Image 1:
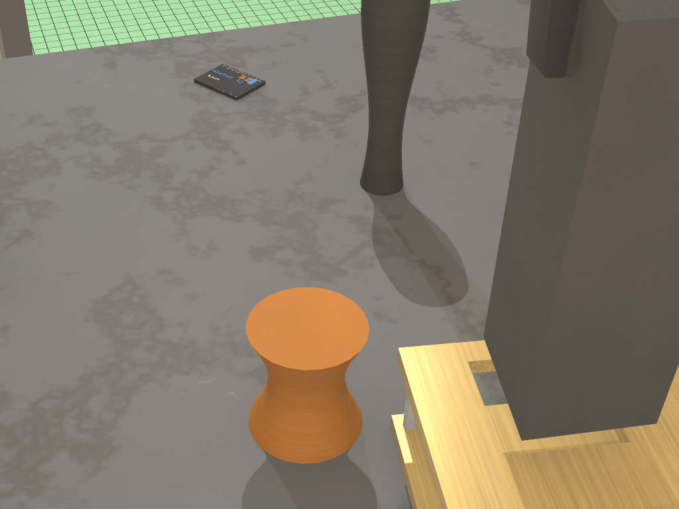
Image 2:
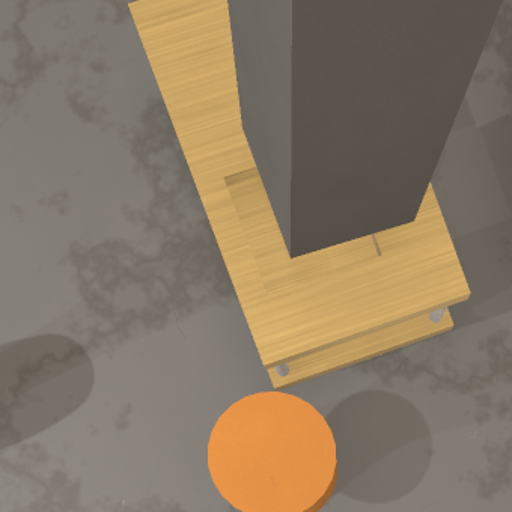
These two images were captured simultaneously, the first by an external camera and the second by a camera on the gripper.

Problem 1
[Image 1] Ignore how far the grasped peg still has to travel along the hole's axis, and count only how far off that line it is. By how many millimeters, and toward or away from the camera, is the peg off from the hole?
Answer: 9 mm toward the camera.
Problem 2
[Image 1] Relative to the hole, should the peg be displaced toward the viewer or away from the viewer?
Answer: Away from the viewer
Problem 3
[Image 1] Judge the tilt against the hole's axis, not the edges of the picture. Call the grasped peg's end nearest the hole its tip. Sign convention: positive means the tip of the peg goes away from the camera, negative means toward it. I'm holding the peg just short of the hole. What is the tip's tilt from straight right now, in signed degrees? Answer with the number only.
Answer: 5
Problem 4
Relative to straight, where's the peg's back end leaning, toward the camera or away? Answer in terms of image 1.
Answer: It's leaning toward the camera.
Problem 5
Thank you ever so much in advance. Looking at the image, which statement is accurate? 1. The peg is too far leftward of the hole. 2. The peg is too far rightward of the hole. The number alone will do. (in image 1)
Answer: 2
